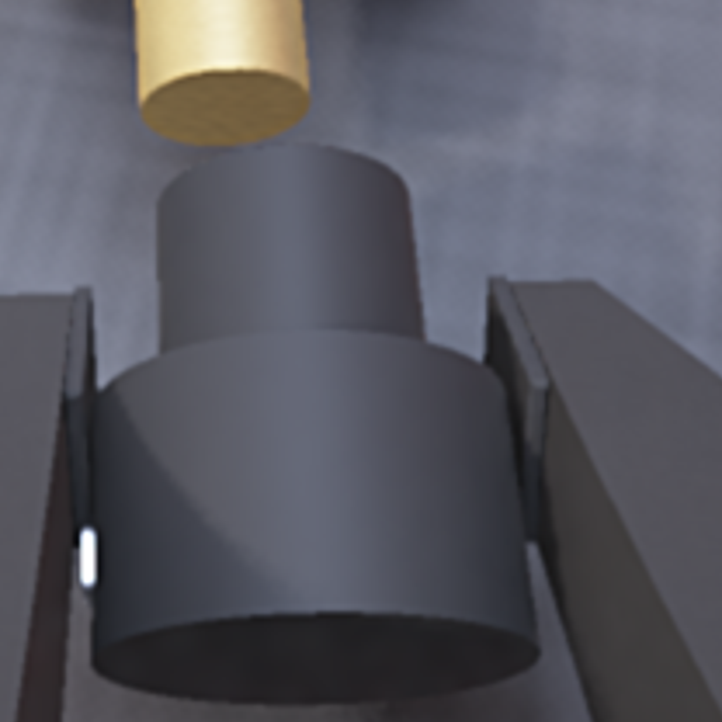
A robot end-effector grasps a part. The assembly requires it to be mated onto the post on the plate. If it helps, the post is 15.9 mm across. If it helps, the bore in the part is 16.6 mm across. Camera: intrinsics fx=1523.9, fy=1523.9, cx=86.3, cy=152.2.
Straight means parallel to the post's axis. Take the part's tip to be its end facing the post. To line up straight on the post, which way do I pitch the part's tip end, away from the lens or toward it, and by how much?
Toward the lens, 4°
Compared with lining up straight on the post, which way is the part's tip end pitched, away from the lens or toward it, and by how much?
Away from the lens, 4°
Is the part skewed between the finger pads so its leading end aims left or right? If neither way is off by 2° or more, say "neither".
neither
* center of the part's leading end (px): (281, 205)
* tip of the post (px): (225, 108)
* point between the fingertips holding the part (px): (288, 354)
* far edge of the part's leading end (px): (284, 260)
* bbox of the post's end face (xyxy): [140, 66, 310, 146]
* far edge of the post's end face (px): (229, 145)
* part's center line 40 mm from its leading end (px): (311, 659)
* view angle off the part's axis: 62°
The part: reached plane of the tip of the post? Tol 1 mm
no
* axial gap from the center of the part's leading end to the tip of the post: 10.1 mm
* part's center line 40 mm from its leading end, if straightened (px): (320, 665)
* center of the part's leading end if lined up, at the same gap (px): (231, 206)
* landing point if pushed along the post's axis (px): (273, 107)
